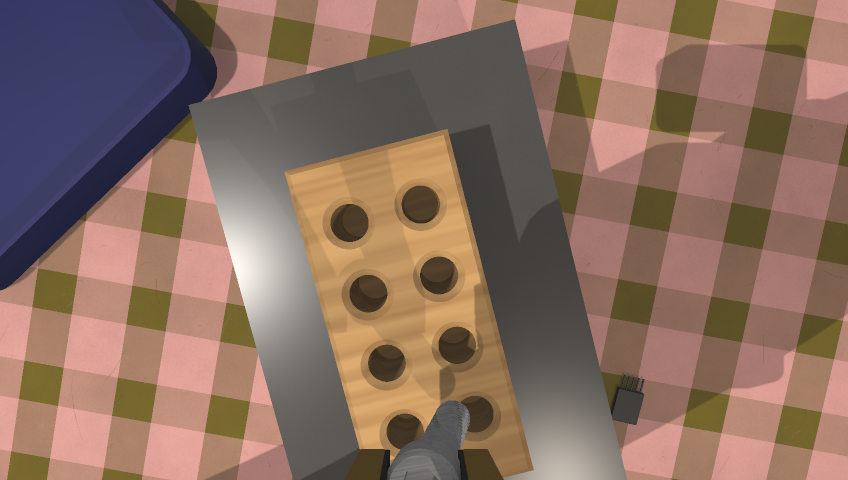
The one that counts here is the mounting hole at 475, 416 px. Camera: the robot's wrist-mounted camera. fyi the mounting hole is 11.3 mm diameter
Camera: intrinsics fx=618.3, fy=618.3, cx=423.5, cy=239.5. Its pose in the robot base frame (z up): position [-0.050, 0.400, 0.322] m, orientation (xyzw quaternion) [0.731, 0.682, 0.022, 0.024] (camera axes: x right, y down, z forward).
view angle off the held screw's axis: 19 degrees
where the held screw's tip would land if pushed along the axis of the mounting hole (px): (451, 404)
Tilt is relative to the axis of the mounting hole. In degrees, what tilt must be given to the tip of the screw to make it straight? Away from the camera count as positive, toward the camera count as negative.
-5°
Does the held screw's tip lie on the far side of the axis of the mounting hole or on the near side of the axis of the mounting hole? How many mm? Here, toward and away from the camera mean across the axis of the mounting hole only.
near side, 4.9 mm
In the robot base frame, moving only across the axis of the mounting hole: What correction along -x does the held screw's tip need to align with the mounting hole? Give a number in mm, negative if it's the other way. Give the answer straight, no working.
-4.2
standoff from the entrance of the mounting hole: 10.8 mm
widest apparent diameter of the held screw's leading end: 35 px
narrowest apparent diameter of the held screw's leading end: 33 px
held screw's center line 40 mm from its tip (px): (428, 473)
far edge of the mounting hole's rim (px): (478, 434)
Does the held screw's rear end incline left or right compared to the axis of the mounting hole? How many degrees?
left, 10 degrees
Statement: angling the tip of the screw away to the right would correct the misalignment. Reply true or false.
false
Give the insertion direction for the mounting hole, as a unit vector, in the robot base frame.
[0.00, 0.00, -1.00]
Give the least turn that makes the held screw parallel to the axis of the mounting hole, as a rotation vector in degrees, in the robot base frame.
[-10, 3, 0]
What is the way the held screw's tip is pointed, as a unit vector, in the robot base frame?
[0.06, 0.17, -0.98]
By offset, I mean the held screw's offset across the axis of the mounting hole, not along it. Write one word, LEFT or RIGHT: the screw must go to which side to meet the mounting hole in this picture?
RIGHT
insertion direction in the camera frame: [0.00, -0.07, 1.00]
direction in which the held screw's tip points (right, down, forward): [0.18, -0.02, 0.98]
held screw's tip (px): (453, 417)
